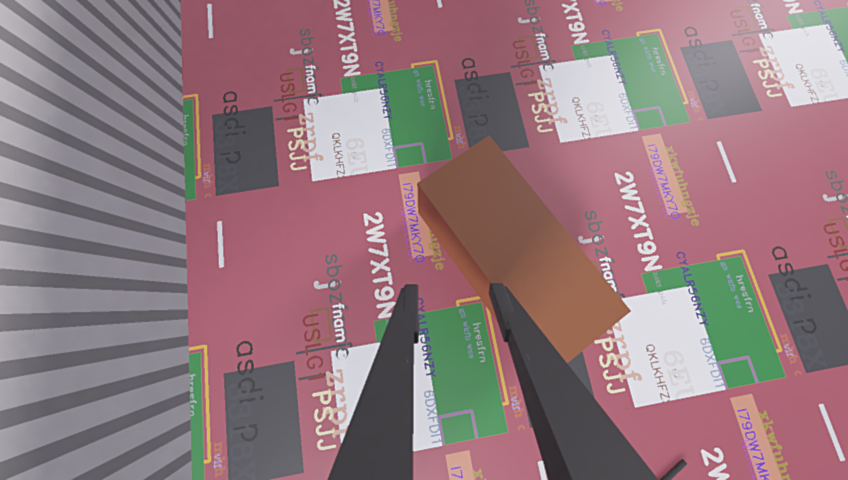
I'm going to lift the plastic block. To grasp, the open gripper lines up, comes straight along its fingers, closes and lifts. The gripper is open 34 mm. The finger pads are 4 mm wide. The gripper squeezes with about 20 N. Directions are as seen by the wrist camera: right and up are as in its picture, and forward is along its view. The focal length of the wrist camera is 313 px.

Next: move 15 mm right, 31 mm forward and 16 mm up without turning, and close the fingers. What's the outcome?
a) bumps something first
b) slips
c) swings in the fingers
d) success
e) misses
a

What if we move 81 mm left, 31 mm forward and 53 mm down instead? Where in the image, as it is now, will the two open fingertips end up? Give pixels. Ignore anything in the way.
[280, 371] and [339, 370]

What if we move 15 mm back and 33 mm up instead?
[417, 218] and [495, 217]

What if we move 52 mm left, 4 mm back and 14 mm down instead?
[308, 319] and [380, 318]

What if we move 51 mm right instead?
[523, 289] and [593, 288]
